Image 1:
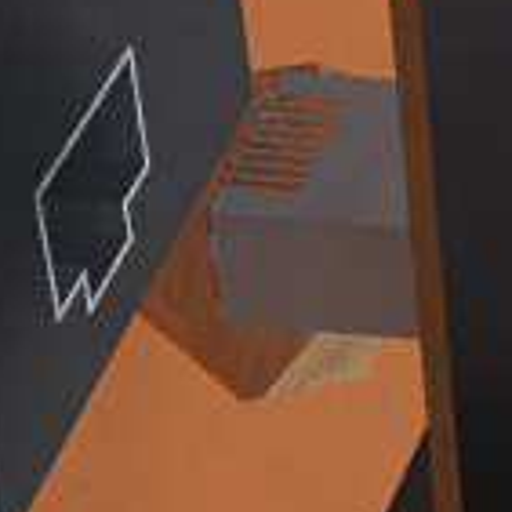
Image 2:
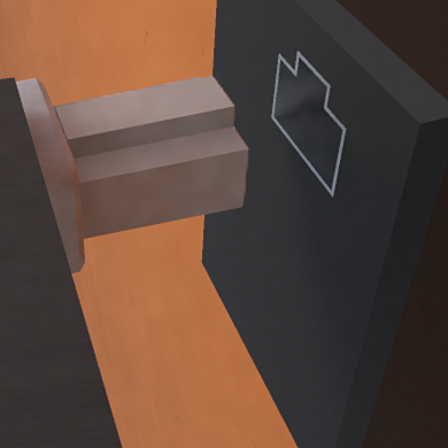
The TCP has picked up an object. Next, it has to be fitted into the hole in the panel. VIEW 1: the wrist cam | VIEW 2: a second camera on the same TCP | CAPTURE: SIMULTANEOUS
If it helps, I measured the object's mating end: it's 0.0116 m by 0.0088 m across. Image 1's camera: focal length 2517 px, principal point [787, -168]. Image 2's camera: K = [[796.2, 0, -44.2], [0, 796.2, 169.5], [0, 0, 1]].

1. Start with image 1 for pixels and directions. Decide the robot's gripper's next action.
It's lined up and straight, so slide it straight in.
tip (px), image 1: [249, 193]
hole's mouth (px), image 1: [94, 179]
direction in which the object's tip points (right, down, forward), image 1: [-0.99, -0.06, 0.11]
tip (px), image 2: [222, 139]
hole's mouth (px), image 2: [305, 122]
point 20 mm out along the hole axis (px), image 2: [93, 165]
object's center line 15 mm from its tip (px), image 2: [62, 171]
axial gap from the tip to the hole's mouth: 7.9 mm
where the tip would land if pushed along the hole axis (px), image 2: [305, 122]
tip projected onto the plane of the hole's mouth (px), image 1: [94, 180]
